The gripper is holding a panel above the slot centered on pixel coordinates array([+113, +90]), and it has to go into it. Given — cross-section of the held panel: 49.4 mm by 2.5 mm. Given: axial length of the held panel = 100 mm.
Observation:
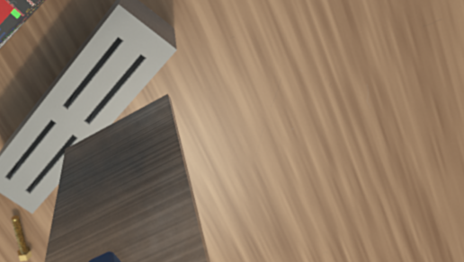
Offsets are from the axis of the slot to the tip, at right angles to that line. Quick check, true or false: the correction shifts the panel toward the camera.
False
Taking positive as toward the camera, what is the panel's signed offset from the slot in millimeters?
+10 mm
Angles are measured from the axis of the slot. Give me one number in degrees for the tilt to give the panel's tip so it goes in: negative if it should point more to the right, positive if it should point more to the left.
-6°
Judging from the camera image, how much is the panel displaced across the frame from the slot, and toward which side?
4 mm toward the right
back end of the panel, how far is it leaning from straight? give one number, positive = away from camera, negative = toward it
+2°
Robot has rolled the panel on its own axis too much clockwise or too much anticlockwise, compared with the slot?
clockwise
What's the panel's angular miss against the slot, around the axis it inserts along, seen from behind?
21 degrees clockwise
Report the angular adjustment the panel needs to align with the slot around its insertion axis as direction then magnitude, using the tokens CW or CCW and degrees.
CCW 21
